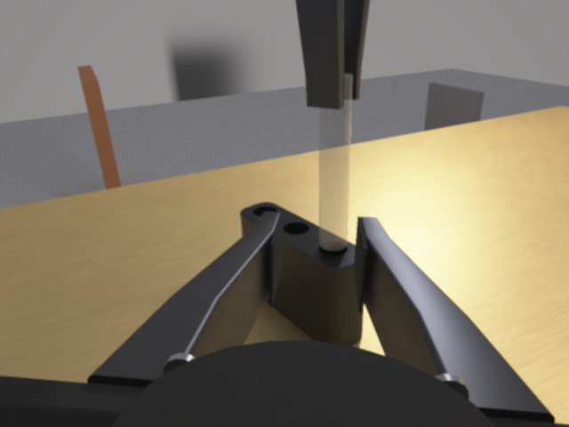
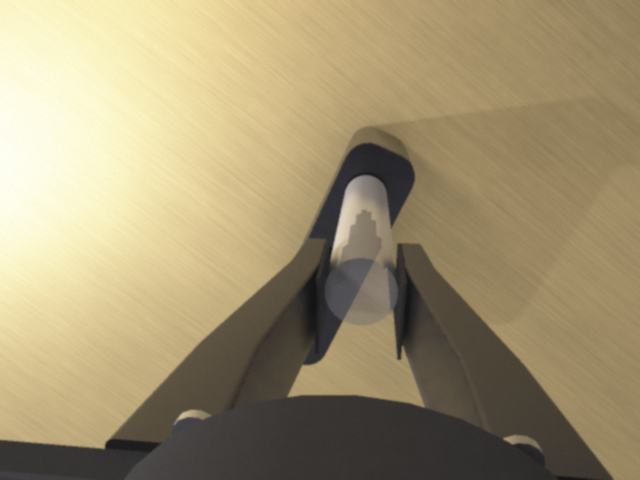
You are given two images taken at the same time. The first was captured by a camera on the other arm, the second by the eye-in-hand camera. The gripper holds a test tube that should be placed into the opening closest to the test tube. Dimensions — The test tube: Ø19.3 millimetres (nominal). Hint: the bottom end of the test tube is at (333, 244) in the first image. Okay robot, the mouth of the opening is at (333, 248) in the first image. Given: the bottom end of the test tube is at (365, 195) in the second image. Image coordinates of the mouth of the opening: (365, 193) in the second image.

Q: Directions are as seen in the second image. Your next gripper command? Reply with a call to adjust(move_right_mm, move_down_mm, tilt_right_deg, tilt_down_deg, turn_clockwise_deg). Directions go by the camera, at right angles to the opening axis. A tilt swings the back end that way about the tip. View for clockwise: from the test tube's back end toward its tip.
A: adjust(0.0, 0.0, 0, 0, 0)
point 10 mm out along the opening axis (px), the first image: (333, 236)
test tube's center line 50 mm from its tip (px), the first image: (334, 177)
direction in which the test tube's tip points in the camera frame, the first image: [0.03, 0.90, 0.44]
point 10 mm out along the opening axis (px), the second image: (365, 198)
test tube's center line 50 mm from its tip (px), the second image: (364, 225)
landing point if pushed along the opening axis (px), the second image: (365, 193)
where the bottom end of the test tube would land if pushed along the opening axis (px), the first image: (332, 248)
